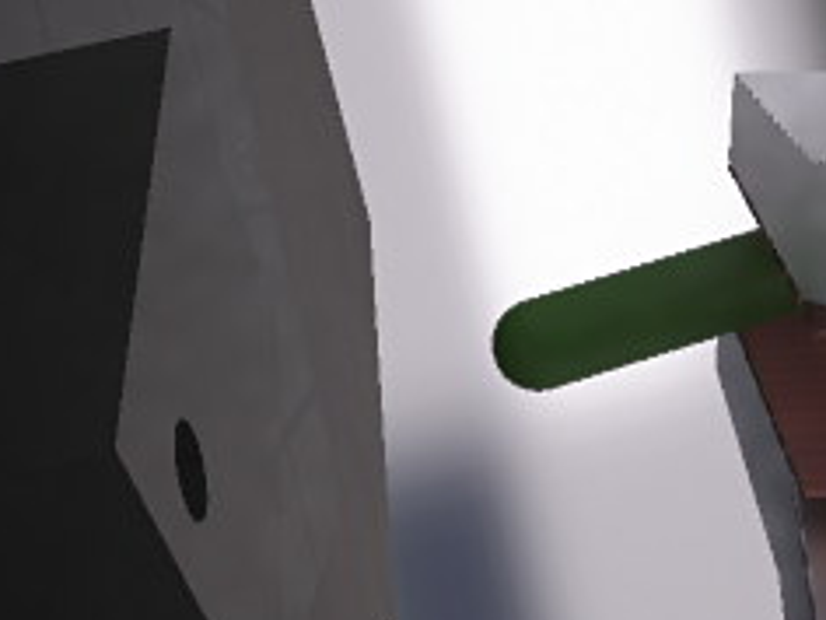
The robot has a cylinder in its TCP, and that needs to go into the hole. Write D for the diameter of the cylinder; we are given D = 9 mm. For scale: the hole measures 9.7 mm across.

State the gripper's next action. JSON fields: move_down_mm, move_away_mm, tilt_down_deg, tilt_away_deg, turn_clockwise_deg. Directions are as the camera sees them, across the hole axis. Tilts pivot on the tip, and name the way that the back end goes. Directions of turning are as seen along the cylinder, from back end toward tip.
{"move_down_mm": 3.1, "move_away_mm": -0.1, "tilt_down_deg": 3, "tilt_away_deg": 2, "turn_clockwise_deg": 0}

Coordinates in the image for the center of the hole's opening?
(191,470)

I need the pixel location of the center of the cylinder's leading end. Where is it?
(494,357)

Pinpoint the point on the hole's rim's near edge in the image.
(177,474)

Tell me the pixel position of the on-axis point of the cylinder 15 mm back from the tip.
(642,311)

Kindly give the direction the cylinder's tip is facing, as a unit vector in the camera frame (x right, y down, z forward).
[-0.96, 0.28, -0.09]

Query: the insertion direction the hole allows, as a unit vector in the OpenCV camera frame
[-0.97, 0.23, -0.11]

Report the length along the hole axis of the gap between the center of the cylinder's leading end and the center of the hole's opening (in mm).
29.5

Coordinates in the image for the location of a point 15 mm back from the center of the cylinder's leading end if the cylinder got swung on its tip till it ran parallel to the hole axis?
(643,319)
